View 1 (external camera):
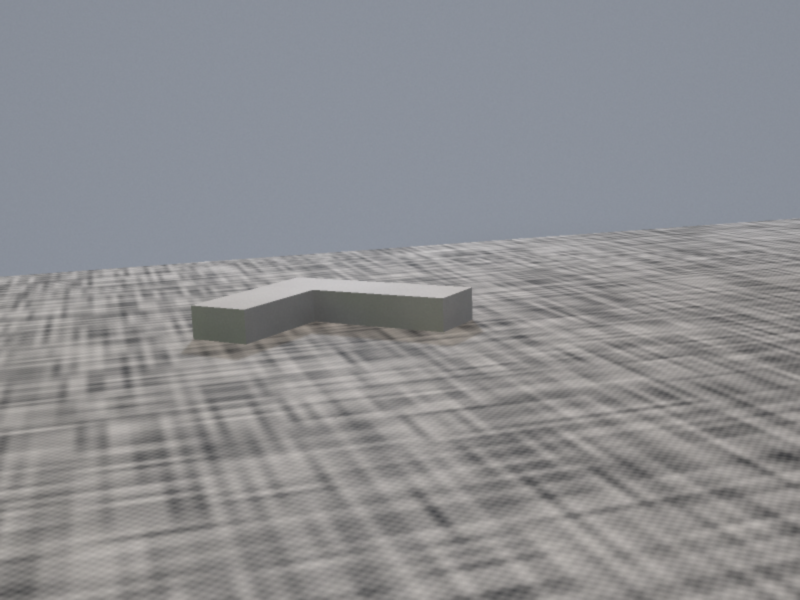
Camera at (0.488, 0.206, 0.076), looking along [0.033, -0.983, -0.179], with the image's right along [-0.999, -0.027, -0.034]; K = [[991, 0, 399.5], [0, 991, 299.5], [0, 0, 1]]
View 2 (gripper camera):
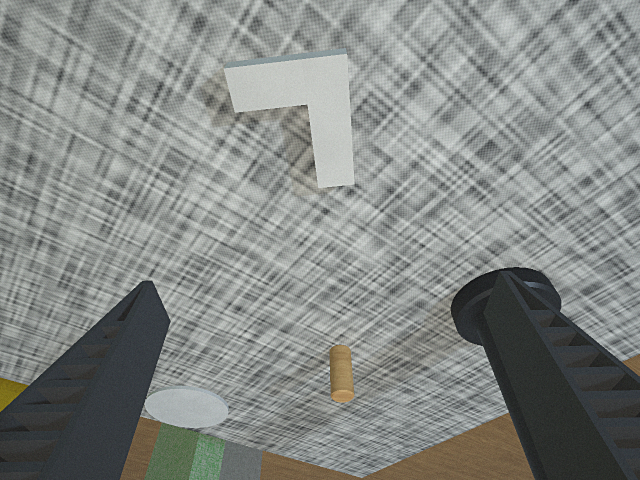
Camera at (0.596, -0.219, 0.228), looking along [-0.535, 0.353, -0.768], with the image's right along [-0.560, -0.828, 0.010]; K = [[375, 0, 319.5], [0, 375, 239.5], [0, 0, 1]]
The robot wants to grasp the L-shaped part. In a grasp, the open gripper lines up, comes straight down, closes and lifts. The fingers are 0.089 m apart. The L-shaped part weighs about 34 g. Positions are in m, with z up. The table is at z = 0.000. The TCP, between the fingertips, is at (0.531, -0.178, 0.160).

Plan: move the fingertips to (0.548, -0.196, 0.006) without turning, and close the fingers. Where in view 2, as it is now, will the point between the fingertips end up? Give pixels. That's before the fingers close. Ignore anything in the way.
(329, 53)

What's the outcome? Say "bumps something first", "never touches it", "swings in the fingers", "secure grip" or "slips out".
bumps something first

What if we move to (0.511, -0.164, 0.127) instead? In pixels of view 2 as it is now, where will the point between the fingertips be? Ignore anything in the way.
(321, 275)

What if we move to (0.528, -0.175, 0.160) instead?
(321, 309)

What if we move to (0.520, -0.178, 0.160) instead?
(347, 318)

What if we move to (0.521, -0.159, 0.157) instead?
(292, 331)
